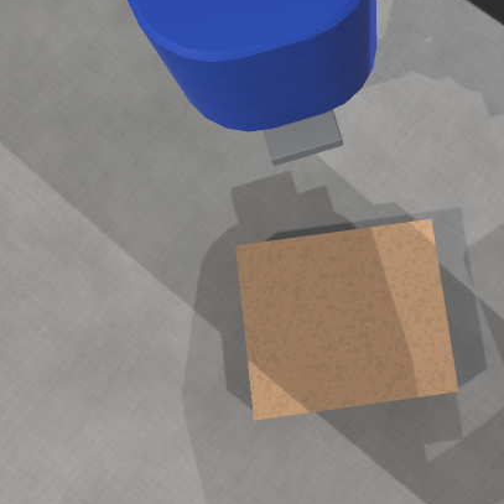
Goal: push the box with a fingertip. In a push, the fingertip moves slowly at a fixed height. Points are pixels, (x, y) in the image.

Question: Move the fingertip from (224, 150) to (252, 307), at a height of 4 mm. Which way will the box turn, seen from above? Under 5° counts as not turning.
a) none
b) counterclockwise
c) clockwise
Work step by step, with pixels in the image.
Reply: In the image, it goes mostly down.
The center of mass is at (346, 319).
The push's line passes left of the center of mass.
Pushing down, left of the center of mass, turns it counterclockwise.
Answer: b
